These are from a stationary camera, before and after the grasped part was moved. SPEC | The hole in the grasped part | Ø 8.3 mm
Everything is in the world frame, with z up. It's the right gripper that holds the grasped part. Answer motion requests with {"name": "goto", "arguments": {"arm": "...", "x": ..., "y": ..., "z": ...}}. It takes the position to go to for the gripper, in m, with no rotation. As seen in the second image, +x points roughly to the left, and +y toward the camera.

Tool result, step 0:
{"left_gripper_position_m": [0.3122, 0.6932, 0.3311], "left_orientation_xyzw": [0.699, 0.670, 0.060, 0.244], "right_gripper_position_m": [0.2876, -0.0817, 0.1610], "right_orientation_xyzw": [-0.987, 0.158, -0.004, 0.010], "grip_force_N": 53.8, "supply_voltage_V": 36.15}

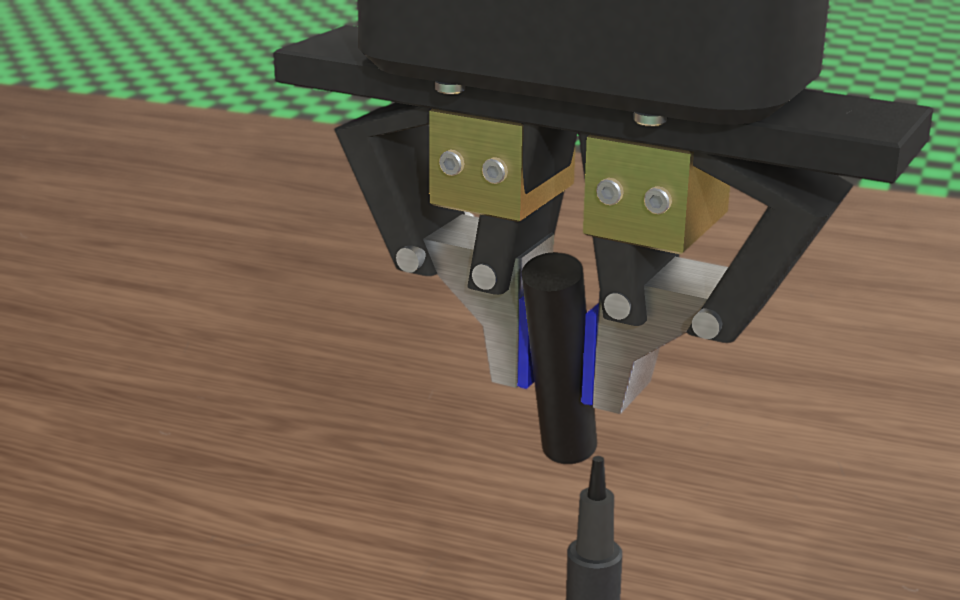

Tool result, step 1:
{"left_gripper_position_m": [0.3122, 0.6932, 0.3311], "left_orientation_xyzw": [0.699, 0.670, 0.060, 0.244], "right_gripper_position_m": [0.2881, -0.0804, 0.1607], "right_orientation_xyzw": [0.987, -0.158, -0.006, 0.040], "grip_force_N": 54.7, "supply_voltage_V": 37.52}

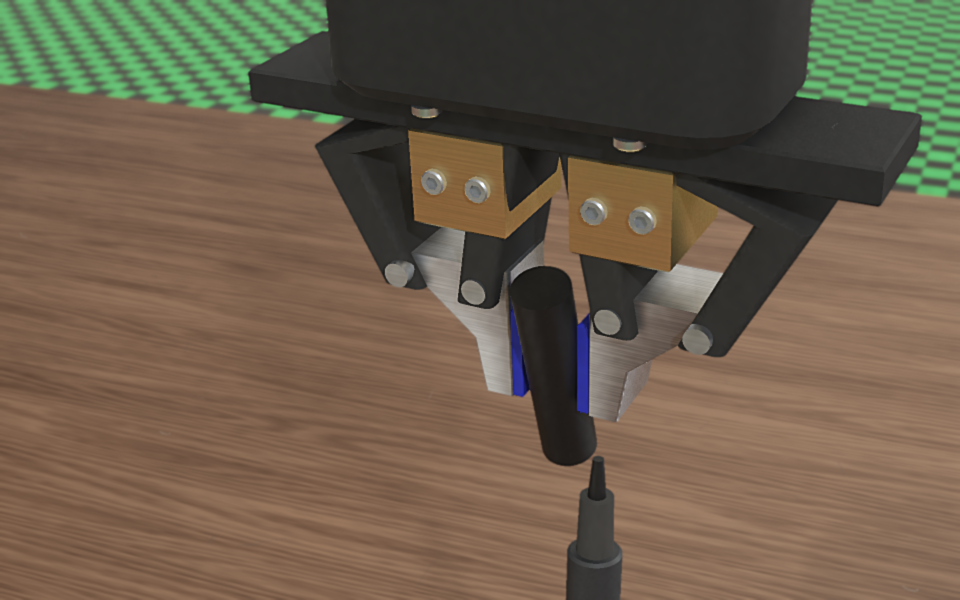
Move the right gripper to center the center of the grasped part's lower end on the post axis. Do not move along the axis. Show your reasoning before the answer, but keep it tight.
Now at [0.2881, -0.0804, 0.1607]
Move by [-0.0049, -0.0047, 0.0000]
x: 0.2881 - 0.0049 = 0.2832
y: -0.0804 - 0.0047 = -0.0851
z: 0.1607 + 0.0000 = 0.1607
Final answer: {"name": "goto", "arguments": {"arm": "right", "x": 0.2832, "y": -0.0851, "z": 0.1607}}

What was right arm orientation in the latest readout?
[0.987, -0.158, -0.006, 0.040]
